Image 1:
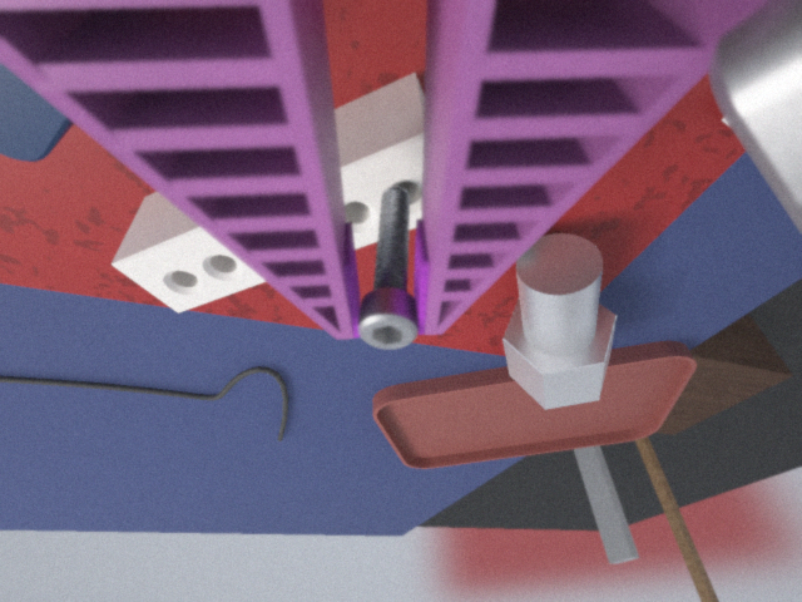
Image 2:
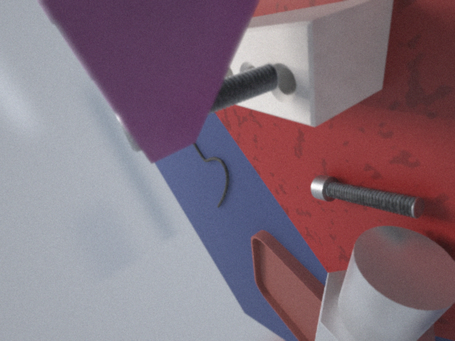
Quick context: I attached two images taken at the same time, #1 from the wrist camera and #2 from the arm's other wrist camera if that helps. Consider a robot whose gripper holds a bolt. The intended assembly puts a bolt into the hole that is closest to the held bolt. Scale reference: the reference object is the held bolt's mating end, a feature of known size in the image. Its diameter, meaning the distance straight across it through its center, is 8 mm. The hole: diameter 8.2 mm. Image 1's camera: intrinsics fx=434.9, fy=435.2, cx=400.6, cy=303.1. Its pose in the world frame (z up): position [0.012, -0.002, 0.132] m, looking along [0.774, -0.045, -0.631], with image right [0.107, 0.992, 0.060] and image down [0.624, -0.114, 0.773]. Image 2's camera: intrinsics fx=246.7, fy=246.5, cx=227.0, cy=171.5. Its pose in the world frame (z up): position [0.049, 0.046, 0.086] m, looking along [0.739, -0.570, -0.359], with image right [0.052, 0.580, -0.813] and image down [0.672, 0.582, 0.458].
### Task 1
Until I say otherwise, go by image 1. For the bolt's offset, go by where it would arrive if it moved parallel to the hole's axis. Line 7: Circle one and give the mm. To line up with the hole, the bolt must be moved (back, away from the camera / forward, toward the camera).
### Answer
Back, away from the camera, 1.6 mm
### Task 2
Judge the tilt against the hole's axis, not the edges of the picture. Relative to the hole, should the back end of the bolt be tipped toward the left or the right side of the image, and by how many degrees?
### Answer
Toward the right side, 5 degrees
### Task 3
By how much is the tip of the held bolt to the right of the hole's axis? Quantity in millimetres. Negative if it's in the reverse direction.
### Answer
-3.1
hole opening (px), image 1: [407, 197]
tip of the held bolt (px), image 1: [395, 197]
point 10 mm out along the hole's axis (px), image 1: [409, 221]
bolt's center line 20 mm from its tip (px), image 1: [392, 249]
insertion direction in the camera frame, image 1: [-0.06, -0.77, 0.63]
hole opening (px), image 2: [281, 83]
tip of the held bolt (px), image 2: [271, 76]
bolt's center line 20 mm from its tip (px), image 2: [213, 97]
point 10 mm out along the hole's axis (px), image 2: [255, 95]
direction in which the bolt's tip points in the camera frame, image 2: [0.86, -0.41, 0.30]
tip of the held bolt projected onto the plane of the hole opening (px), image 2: [275, 74]
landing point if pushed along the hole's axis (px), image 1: [395, 194]
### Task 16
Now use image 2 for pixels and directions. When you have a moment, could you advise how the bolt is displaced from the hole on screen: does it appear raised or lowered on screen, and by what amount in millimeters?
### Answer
Raised, 3.1 mm
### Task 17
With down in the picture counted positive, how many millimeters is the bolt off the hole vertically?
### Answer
-3.1 mm
